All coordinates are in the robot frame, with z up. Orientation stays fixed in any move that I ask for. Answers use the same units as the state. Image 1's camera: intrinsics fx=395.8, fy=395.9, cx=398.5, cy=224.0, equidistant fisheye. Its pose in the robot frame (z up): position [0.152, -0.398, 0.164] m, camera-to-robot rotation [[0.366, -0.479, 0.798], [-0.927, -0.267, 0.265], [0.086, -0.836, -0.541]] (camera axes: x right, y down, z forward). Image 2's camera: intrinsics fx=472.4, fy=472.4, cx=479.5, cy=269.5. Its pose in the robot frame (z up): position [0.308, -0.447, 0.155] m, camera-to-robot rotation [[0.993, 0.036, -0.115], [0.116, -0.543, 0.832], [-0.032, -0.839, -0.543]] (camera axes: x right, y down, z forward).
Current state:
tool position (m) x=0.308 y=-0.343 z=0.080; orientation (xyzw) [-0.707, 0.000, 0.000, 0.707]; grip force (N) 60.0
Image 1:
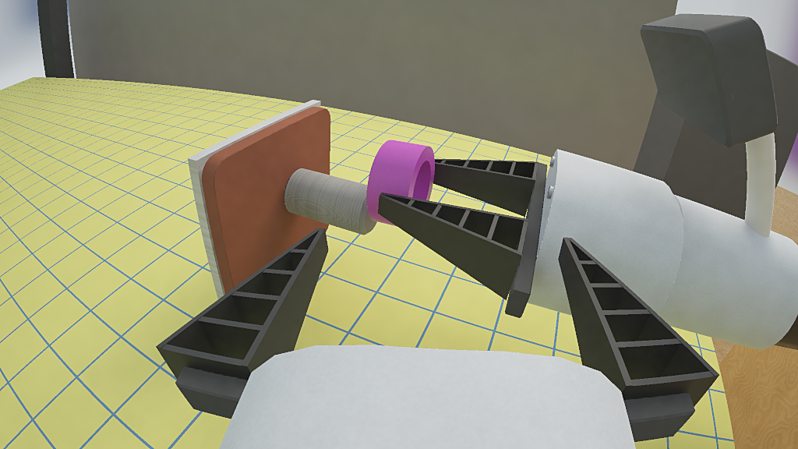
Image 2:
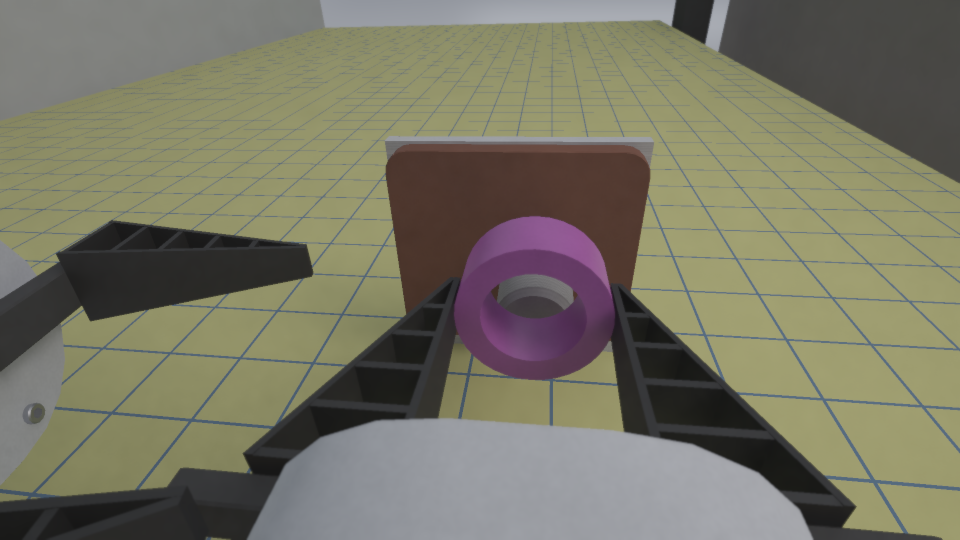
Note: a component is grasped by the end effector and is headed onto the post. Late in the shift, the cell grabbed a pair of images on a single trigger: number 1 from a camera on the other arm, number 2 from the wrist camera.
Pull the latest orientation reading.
[-0.707, 0.000, 0.000, 0.707]
